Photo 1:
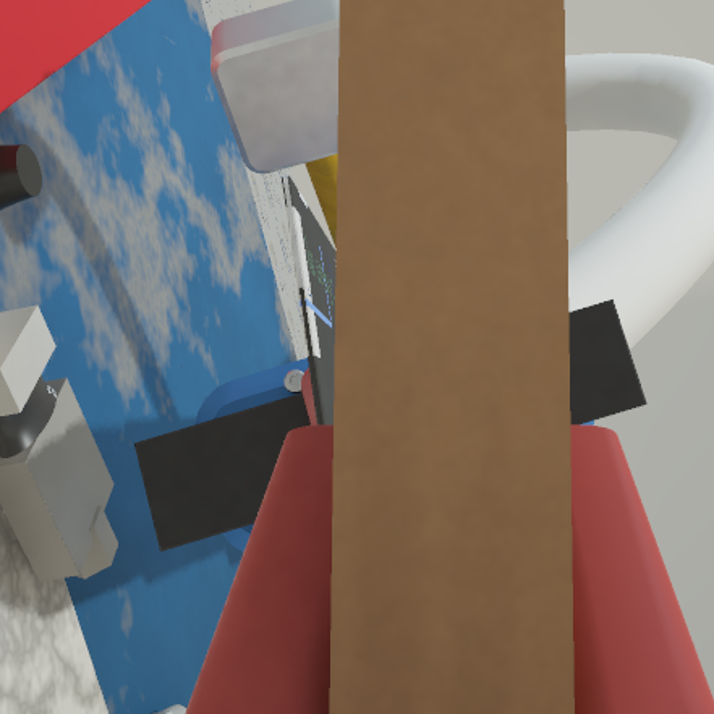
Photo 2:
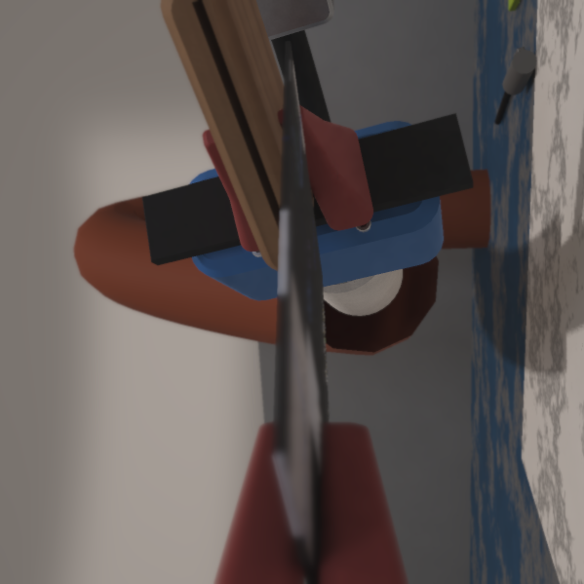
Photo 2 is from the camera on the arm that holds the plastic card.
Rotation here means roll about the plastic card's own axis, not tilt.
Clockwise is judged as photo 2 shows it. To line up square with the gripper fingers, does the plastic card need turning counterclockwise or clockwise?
Clockwise
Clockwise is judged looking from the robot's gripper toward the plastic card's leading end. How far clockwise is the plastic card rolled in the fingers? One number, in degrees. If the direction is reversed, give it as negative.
-7
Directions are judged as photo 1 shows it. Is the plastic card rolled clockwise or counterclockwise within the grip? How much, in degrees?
Clockwise, 7°
